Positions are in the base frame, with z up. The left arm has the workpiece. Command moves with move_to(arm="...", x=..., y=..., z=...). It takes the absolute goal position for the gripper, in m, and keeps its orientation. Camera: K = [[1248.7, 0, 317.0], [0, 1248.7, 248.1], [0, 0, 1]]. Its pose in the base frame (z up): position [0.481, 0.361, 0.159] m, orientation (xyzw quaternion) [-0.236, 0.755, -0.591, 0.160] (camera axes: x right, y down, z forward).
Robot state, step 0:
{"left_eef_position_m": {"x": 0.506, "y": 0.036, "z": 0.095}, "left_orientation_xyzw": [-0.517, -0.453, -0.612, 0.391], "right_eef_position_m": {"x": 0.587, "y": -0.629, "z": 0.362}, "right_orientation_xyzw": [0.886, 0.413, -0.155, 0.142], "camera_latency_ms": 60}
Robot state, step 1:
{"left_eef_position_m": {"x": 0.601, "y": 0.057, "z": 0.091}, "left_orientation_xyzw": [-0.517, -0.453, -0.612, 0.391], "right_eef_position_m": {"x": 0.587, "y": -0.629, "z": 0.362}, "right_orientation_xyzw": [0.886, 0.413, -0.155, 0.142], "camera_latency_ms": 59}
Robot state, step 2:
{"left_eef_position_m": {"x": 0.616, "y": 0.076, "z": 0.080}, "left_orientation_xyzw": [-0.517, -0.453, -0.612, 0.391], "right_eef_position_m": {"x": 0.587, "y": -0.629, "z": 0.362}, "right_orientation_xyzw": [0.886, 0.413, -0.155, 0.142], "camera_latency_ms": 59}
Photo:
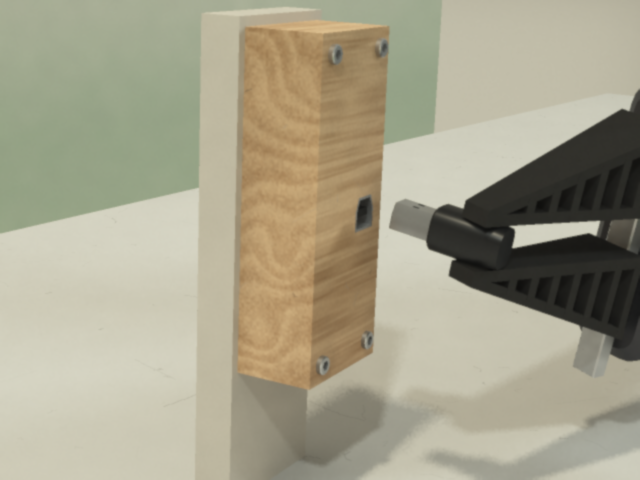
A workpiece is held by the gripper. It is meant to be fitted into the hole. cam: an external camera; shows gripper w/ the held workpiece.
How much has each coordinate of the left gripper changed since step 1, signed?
{"x": 0.015, "y": 0.019, "z": -0.011}
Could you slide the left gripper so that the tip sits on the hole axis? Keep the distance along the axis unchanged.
move_to(arm="left", x=0.616, y=0.076, z=0.078)
